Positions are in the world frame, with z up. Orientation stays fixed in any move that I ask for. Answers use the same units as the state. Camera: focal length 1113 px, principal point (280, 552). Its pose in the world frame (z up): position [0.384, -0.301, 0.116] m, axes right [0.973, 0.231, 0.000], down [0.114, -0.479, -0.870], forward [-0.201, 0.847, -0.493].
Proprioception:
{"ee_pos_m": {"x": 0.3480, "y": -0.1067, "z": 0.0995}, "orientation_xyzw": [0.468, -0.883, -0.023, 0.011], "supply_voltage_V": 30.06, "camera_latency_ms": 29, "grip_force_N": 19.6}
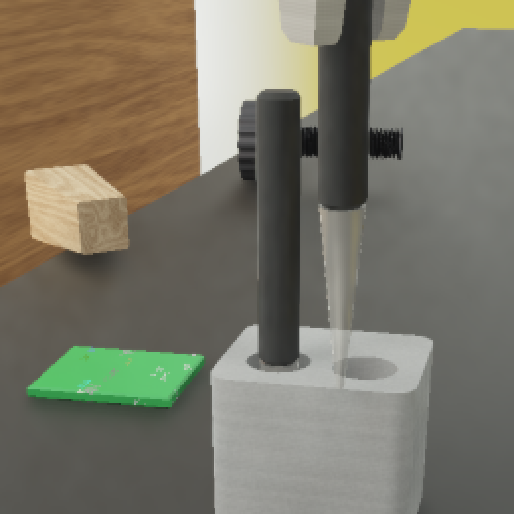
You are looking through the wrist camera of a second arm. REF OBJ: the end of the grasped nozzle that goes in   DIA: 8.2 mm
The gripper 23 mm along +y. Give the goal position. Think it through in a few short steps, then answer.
Now at {"x": 0.3480, "y": -0.1067, "z": 0.0995}
Move by {"x": 0.0000, "y": 0.0230, "z": 0.0000}
x: 0.3480 + 0.0000 = 0.3480
y: -0.1067 + 0.0230 = -0.0837
z: 0.0995 + 0.0000 = 0.0995
=> {"x": 0.3480, "y": -0.0837, "z": 0.0995}
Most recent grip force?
19.6 N
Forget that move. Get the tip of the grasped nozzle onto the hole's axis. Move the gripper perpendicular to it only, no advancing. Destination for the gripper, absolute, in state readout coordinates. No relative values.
{"x": 0.3503, "y": -0.0912, "z": 0.0995}
